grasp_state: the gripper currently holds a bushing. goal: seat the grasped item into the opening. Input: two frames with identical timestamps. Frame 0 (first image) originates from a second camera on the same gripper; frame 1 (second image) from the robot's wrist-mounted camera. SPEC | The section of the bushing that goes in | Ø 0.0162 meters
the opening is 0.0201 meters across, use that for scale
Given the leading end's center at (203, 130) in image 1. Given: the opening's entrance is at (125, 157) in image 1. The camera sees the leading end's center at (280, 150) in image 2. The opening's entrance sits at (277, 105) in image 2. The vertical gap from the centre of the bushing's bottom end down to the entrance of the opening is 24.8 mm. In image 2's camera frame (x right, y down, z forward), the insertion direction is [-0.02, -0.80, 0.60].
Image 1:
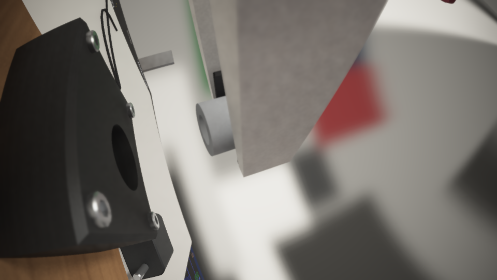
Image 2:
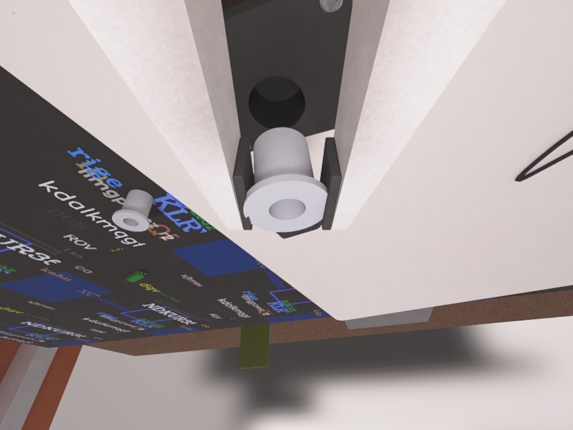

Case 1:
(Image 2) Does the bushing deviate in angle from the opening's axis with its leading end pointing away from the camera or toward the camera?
Toward
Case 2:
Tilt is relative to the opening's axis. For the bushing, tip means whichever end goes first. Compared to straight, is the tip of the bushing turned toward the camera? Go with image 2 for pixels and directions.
Yes
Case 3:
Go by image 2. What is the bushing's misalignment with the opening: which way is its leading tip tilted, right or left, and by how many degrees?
Left, 4 degrees
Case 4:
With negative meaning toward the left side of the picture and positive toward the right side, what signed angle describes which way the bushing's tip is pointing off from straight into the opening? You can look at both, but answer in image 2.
-4°
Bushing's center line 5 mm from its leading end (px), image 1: (219, 125)
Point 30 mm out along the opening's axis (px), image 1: (221, 128)
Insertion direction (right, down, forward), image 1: [-0.93, 0.28, -0.26]
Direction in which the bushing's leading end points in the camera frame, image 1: [-0.89, 0.29, -0.34]
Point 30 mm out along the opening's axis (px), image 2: (276, 163)
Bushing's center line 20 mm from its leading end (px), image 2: (286, 204)
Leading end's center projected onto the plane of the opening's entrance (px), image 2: (280, 104)
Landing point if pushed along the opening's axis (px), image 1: (125, 153)
